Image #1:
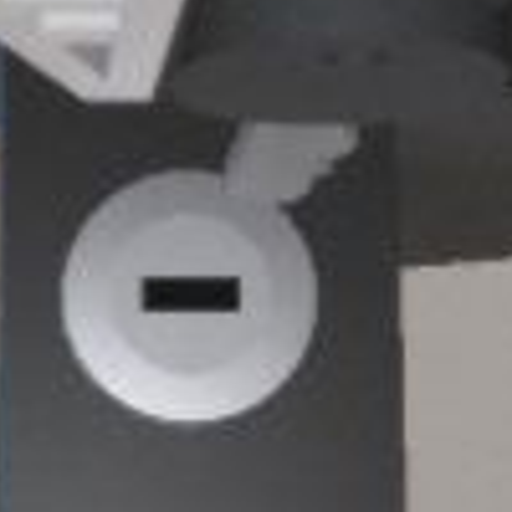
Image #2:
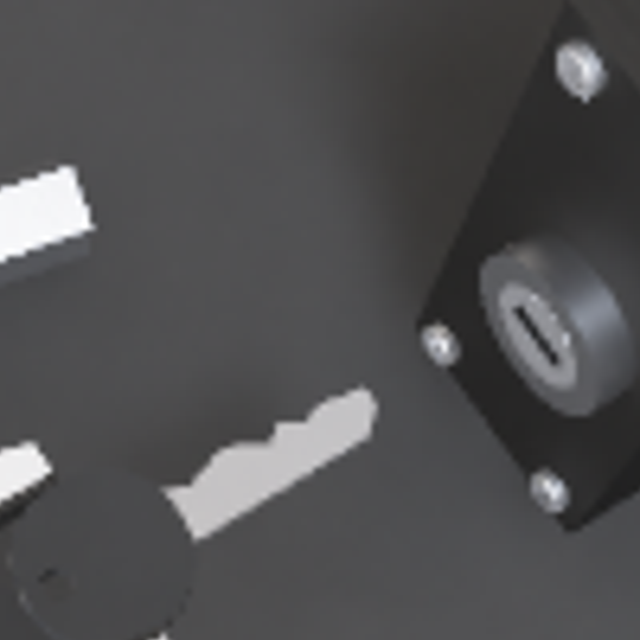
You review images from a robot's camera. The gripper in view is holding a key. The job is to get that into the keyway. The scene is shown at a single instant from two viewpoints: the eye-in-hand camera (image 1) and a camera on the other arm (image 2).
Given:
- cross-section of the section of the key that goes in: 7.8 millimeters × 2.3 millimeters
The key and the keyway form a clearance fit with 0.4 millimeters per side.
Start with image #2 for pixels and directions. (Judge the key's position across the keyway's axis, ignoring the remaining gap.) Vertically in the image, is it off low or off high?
High
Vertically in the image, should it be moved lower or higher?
Lower
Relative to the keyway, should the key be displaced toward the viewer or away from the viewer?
Toward the viewer
